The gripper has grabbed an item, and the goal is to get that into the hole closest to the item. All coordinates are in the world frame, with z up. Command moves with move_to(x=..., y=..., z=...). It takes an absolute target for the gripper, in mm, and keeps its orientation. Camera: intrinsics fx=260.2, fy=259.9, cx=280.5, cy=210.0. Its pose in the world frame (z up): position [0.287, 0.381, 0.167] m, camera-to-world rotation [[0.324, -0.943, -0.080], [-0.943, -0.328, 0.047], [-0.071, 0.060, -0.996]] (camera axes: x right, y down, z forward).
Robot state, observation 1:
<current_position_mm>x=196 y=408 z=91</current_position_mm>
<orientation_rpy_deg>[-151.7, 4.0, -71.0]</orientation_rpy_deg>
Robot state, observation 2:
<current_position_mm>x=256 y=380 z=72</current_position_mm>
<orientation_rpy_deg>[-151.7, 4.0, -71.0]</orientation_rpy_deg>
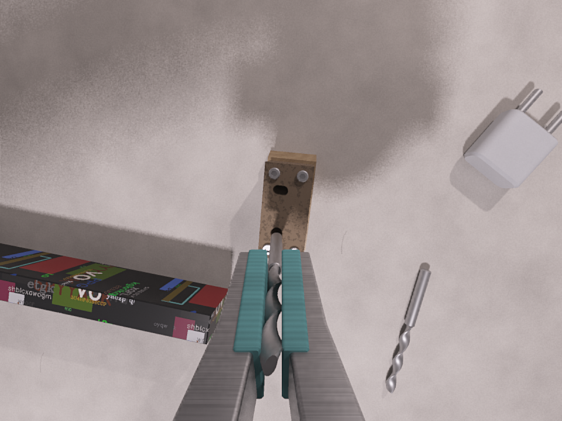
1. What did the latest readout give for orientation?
[-151.7, 4.0, -71.0]

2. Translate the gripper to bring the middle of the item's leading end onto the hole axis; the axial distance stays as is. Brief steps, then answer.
Now at x=256 y=380 z=72
Move by x=0 y=1 z=0
x: 256 + 0 = 256
y: 380 + 1 = 381
z: 72 + 0 = 72
Answer: move_to(x=256, y=381, z=72)

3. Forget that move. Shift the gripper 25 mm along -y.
move_to(x=256, y=355, z=72)
